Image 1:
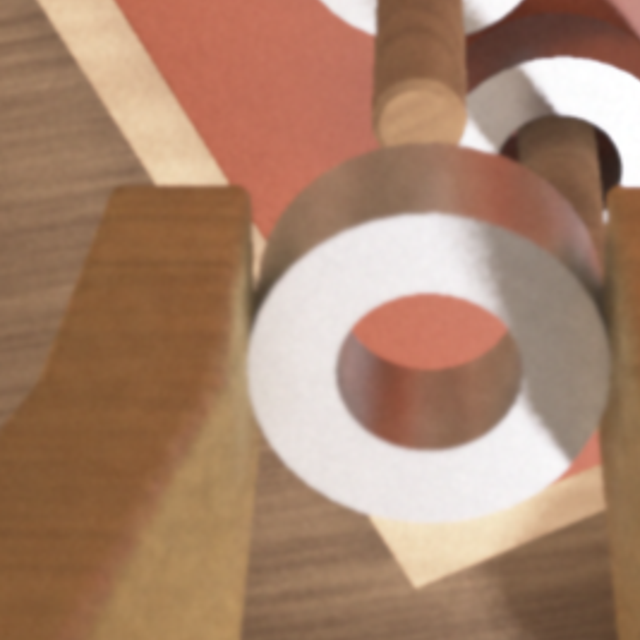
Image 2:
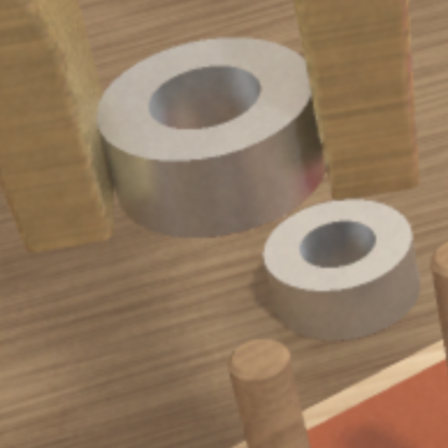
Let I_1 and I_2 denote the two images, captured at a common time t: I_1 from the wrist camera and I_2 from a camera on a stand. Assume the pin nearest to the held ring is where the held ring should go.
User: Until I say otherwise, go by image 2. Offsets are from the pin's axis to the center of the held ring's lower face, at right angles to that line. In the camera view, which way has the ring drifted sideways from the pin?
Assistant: To the right

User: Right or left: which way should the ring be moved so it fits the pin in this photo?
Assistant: left

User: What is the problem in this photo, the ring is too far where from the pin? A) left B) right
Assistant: B
